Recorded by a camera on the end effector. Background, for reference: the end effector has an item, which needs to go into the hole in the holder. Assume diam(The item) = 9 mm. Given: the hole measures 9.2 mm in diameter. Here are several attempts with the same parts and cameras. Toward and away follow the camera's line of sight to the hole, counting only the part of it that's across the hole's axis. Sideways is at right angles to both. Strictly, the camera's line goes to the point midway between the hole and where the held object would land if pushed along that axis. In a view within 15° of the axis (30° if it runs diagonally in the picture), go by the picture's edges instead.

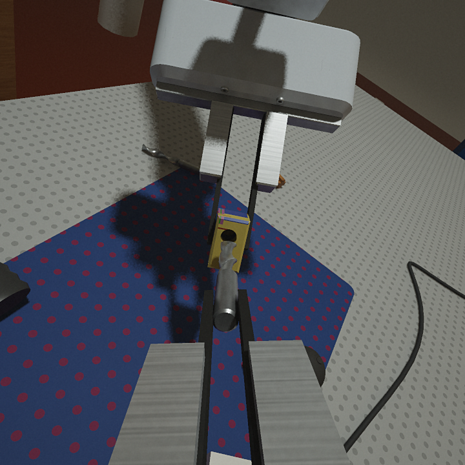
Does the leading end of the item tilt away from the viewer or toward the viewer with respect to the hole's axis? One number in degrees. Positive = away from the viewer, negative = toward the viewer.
-2
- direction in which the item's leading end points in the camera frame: [0.01, -0.30, 0.95]

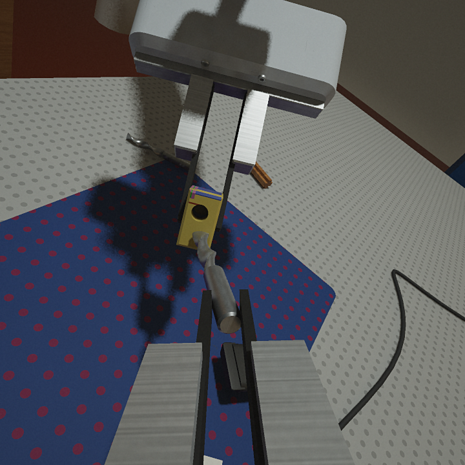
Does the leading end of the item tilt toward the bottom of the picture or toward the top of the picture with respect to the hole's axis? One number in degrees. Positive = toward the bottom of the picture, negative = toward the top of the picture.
-9
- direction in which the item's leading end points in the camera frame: [-0.21, -0.39, 0.90]

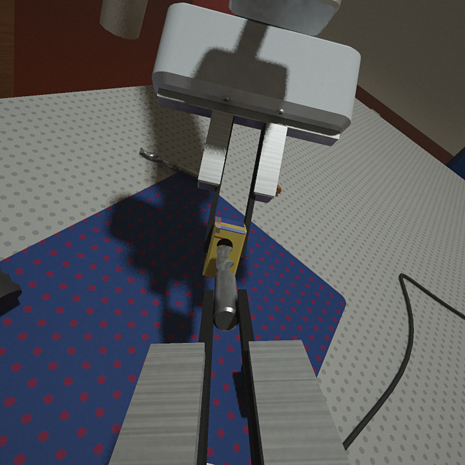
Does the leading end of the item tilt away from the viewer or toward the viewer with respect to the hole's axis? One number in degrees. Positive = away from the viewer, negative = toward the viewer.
0
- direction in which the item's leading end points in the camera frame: [-0.02, -0.27, 0.96]

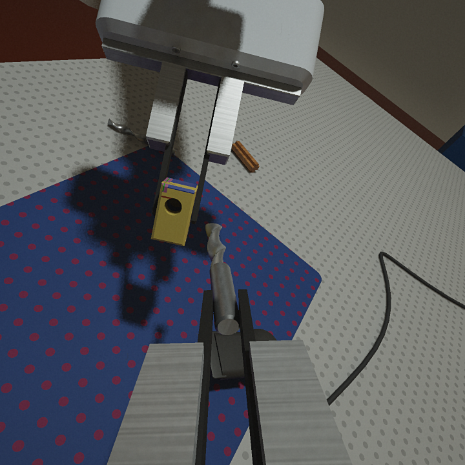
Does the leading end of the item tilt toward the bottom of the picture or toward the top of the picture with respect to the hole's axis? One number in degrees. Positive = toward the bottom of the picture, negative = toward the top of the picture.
-10
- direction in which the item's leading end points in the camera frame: [-0.11, -0.45, 0.89]

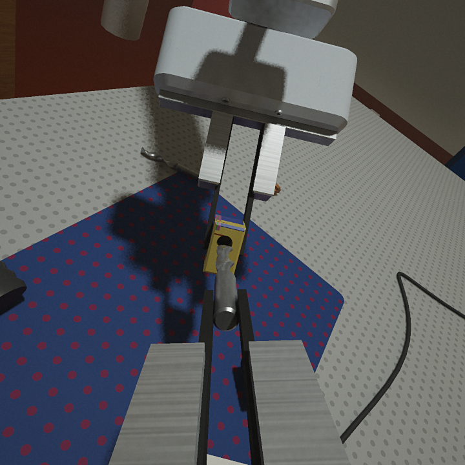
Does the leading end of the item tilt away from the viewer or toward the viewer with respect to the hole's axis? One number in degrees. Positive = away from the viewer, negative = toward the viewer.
0
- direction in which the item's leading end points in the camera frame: [-0.02, -0.27, 0.96]

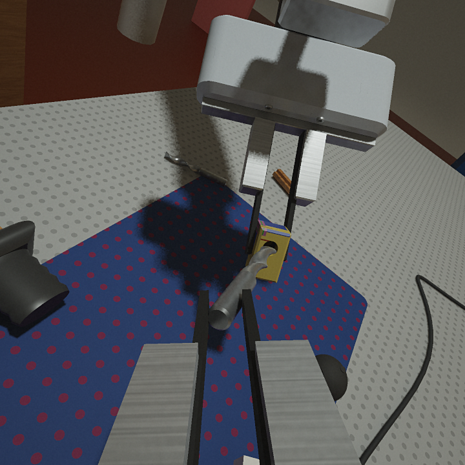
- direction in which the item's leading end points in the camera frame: [0.32, -0.26, 0.91]

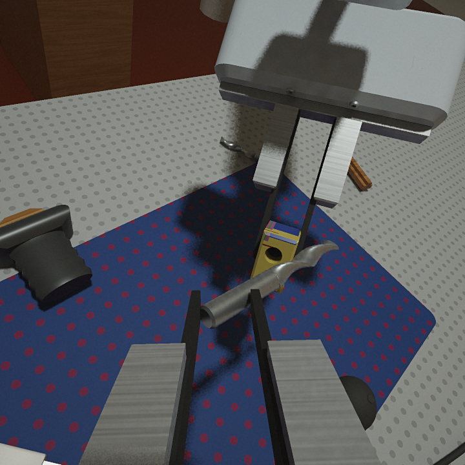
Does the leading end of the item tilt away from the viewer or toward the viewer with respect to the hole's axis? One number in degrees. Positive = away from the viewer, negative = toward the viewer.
-11
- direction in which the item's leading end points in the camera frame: [0.73, -0.31, 0.61]

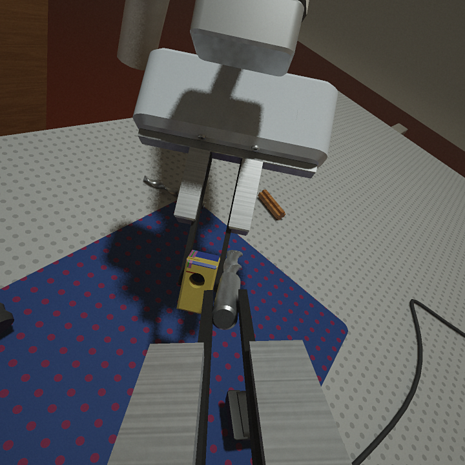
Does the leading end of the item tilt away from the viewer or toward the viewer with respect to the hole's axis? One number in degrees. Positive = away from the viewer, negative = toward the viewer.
0
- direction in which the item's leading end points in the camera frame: [0.06, -0.22, 0.97]
